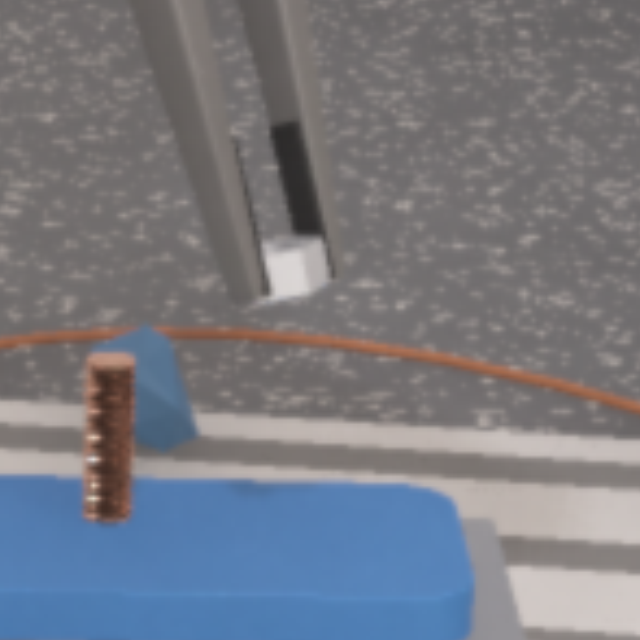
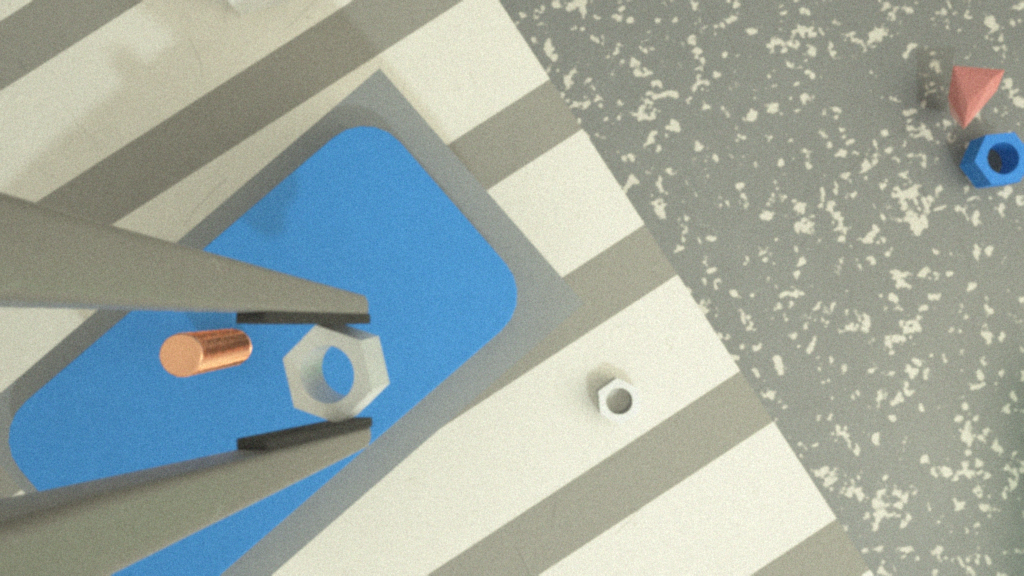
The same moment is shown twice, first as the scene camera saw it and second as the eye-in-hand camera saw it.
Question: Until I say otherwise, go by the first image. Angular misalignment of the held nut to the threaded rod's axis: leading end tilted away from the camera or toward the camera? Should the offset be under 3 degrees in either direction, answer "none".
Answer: toward
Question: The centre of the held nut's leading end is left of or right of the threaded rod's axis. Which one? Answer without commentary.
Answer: right
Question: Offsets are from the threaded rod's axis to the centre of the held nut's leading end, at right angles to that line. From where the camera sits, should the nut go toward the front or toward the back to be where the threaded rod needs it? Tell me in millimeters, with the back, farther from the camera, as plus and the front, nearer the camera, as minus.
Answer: +21.8 mm
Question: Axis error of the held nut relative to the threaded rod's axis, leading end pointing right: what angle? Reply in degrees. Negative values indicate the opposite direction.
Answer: 12
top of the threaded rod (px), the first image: (111, 358)
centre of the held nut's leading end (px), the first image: (281, 292)
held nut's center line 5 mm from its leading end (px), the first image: (275, 260)
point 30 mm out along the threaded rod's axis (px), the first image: (115, 168)
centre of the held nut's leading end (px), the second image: (347, 367)
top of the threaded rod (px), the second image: (180, 355)
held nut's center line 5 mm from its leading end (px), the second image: (332, 372)
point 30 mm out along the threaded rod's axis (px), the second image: (84, 369)
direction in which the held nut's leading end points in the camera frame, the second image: [0.22, -0.04, 0.97]
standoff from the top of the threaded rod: 17.3 mm
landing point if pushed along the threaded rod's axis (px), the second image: (368, 359)
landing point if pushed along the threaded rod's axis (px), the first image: (276, 404)
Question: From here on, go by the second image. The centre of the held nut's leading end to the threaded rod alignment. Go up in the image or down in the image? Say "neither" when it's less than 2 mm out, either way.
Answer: up
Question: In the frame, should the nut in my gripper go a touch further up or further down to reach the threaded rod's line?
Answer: up
